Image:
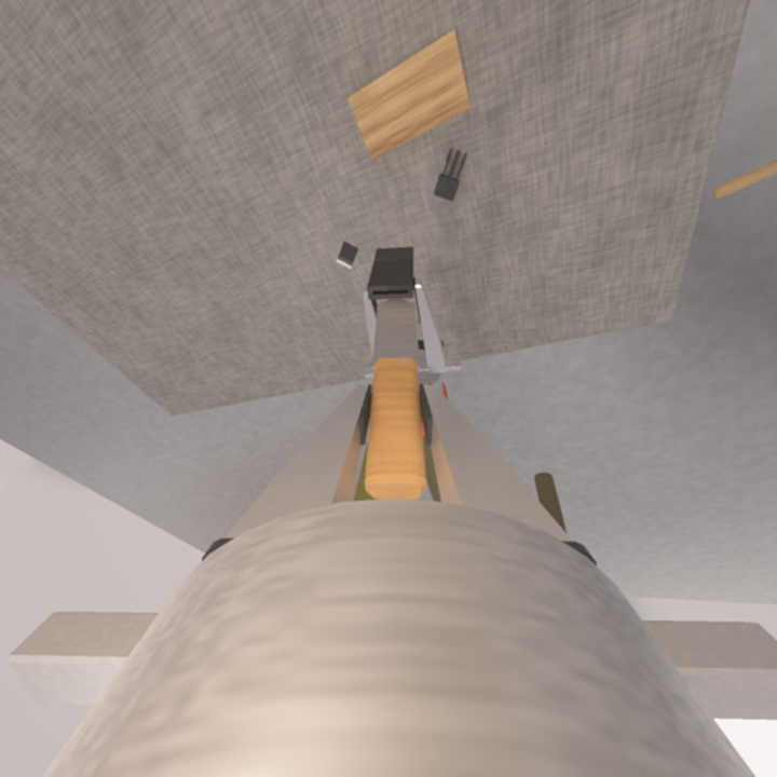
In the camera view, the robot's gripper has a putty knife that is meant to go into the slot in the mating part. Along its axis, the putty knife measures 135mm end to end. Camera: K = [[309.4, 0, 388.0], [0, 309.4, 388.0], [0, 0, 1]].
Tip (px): [395, 299]
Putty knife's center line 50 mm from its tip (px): [395, 343]
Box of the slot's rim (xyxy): [372, 289, 408, 294]
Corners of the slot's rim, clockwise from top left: [372, 291], [408, 289], [408, 293], [372, 294]
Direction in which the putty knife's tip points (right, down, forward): [0.02, -0.69, 0.73]
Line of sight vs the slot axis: 26.0°
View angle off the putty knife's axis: 27.2°
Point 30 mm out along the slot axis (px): [387, 315]
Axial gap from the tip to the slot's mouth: 6.5 mm
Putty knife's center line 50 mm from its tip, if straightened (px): [391, 343]
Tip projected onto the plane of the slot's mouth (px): [396, 294]
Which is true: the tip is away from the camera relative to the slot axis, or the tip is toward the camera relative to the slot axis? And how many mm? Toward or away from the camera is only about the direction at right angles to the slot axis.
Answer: Away, 0.9 mm
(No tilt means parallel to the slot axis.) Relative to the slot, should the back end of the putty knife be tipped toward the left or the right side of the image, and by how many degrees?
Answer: Toward the left side, 2.5 degrees
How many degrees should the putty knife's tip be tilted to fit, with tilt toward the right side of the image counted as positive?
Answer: 2.5°
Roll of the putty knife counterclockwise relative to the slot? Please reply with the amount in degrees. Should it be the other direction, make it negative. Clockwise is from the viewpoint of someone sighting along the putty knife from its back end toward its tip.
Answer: -2.9
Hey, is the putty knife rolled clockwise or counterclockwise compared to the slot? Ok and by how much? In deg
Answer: Clockwise, 2.9°
